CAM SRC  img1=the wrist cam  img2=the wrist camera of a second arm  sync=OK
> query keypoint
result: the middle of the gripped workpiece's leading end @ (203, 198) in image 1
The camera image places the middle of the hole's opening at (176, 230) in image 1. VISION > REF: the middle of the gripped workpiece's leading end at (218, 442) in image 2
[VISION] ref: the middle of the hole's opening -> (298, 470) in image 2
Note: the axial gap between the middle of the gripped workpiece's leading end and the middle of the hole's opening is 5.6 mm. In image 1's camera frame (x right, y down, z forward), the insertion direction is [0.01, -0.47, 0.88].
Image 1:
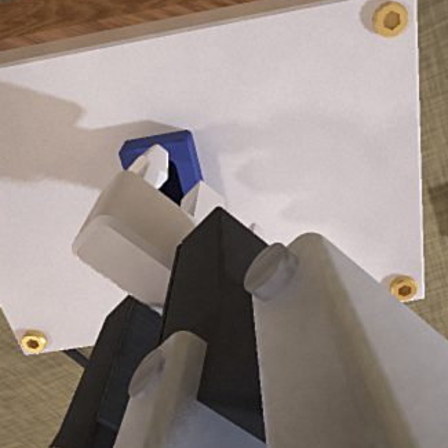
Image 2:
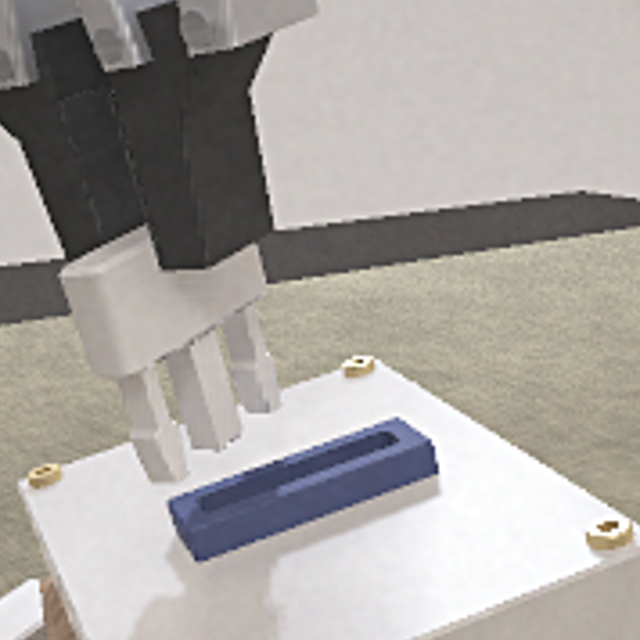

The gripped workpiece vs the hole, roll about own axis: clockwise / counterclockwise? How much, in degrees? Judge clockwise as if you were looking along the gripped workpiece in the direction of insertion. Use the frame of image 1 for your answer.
37° counterclockwise
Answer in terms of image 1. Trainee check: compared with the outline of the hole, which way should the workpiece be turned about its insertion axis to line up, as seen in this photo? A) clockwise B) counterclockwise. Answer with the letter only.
A
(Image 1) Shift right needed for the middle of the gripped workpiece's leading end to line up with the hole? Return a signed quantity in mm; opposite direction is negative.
-4
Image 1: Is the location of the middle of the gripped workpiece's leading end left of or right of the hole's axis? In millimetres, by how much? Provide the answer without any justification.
4 mm right
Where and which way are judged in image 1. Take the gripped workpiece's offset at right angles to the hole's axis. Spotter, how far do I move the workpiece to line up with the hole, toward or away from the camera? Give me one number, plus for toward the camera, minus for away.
-12 mm
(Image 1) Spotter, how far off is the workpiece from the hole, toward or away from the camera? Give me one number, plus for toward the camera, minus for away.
+12 mm
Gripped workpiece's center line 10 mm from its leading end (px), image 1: (199, 222)
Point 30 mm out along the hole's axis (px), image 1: (156, 318)
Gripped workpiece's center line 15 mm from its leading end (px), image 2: (192, 355)
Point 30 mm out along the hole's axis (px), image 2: (249, 288)
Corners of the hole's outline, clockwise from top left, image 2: (193, 498), (386, 429), (403, 441), (205, 514)
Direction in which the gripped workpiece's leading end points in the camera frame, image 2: [0.22, 0.86, 0.47]
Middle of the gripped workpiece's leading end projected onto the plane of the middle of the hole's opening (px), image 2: (228, 473)
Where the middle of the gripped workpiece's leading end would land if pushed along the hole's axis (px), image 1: (205, 186)
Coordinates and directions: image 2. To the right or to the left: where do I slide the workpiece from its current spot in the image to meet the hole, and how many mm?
To the right, 11 mm
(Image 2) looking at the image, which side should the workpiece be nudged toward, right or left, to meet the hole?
right
